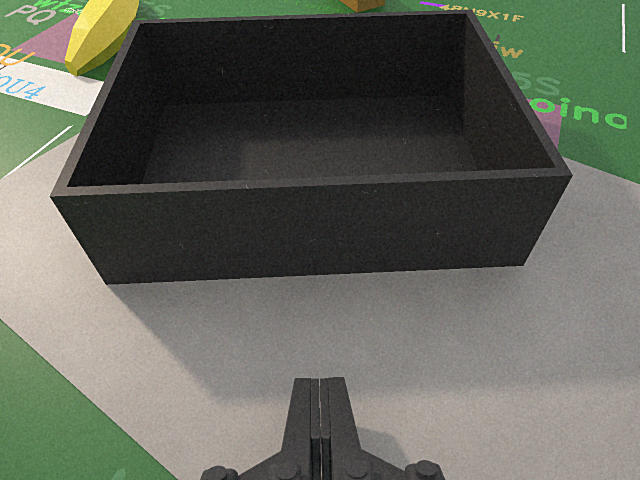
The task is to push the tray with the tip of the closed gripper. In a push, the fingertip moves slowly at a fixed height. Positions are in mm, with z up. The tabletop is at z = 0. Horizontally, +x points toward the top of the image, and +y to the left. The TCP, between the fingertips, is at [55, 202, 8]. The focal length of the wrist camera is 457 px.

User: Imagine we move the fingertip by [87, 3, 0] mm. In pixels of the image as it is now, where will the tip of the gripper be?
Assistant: [312, 199]

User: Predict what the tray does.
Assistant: It slides along with almost no turn.
